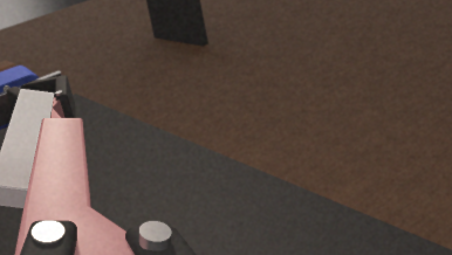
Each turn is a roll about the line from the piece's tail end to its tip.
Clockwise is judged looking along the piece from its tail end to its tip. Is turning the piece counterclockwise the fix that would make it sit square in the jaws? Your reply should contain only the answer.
yes
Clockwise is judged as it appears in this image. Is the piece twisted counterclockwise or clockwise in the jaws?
clockwise
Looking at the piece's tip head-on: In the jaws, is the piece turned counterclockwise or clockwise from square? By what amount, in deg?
counterclockwise, 7.8°
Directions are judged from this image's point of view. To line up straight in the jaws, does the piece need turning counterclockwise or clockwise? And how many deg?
counterclockwise, 7.8°
